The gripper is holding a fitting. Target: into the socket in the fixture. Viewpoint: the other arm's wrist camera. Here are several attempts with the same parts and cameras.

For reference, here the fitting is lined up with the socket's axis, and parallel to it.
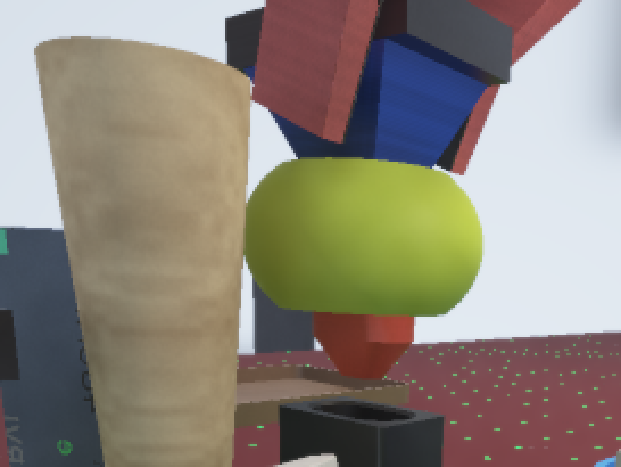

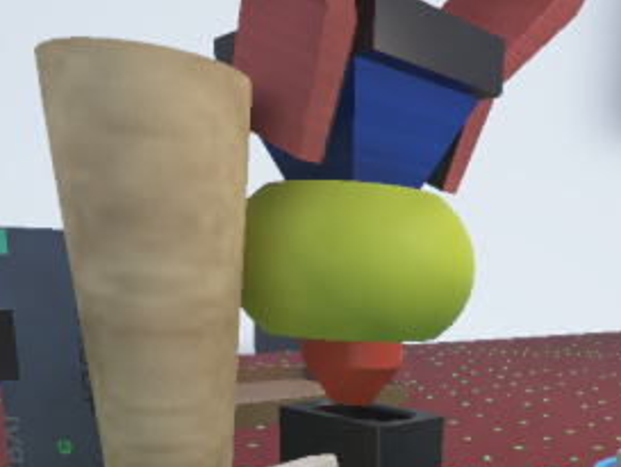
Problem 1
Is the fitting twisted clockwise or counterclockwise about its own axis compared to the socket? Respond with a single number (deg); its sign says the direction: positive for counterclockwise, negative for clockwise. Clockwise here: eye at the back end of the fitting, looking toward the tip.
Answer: -5.9

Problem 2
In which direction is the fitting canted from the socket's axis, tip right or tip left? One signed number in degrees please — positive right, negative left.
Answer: 0.0

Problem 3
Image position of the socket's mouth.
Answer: (361, 410)

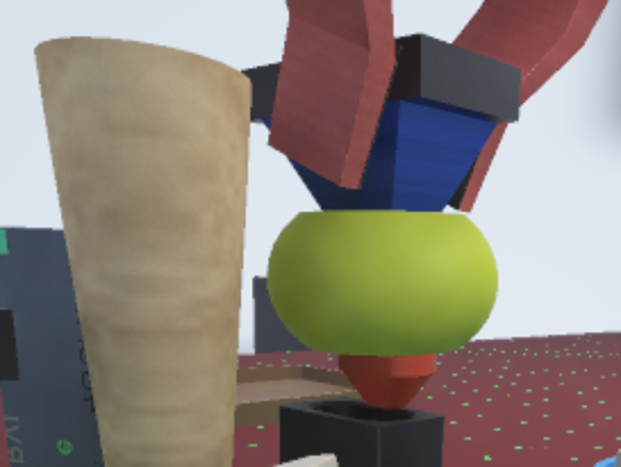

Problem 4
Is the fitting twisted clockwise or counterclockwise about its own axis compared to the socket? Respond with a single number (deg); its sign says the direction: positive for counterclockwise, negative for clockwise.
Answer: 0.0

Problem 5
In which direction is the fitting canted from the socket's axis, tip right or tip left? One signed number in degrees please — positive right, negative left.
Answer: 2.8

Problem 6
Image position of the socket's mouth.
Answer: (361, 410)

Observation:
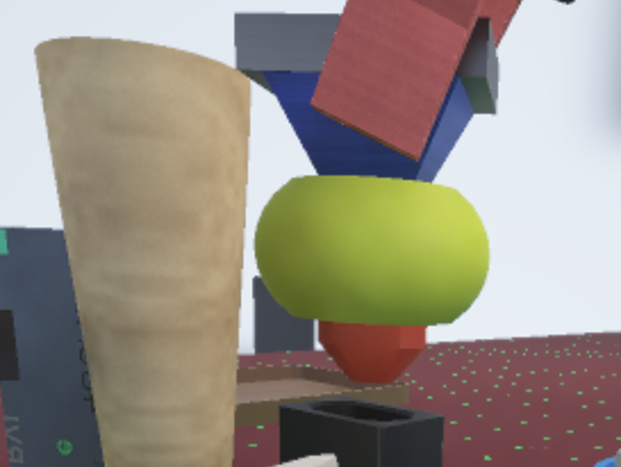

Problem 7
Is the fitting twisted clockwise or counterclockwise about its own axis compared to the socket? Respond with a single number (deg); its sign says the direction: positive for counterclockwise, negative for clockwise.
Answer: 29.9

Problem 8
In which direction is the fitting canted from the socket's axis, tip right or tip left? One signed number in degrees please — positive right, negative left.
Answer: 0.0

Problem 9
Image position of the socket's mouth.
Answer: (361, 410)

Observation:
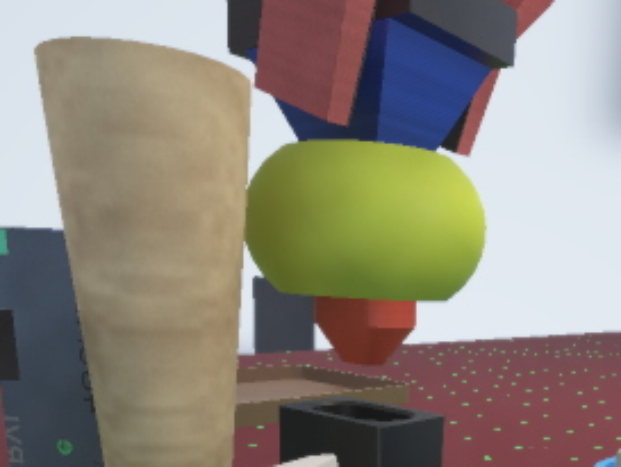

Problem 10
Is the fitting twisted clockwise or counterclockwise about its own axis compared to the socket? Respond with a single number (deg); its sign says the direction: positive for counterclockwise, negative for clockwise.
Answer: 0.0

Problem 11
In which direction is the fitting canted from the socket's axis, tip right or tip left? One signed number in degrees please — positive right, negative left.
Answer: -0.3

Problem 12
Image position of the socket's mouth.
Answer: (361, 410)

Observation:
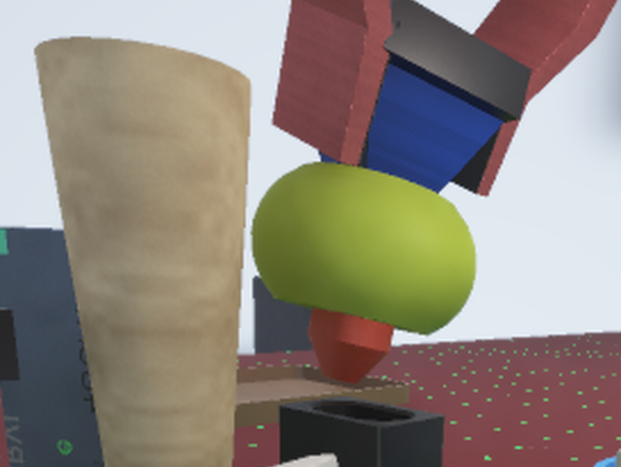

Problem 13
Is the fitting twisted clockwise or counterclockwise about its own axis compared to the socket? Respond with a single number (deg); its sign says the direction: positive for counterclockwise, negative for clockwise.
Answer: -20.5

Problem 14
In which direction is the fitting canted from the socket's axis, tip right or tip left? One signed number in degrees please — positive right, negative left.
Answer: -11.1

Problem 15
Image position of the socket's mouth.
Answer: (361, 410)

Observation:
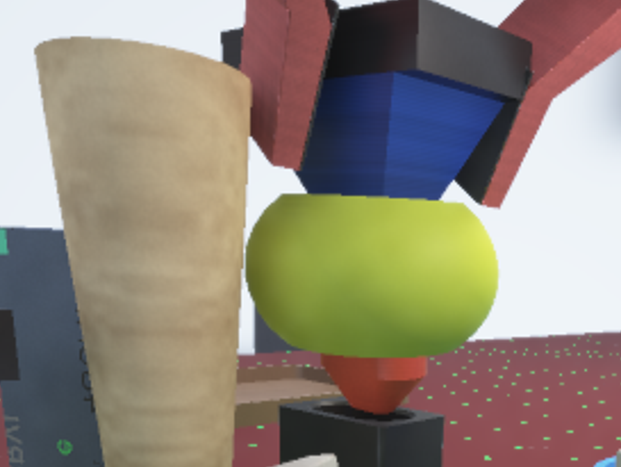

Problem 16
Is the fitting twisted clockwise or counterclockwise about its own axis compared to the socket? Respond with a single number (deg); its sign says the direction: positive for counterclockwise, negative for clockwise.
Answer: -0.6

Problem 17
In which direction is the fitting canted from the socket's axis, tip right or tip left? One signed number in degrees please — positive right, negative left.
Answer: 0.9

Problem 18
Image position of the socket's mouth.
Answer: (361, 410)

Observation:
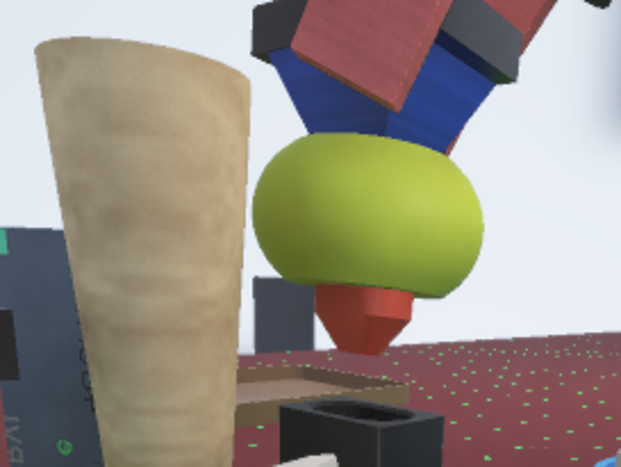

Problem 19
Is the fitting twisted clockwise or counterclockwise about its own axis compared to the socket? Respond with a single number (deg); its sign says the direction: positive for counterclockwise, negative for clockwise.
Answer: -0.2

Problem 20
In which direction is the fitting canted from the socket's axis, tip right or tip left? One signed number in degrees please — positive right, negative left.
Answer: -4.0

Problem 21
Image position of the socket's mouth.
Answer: (361, 410)
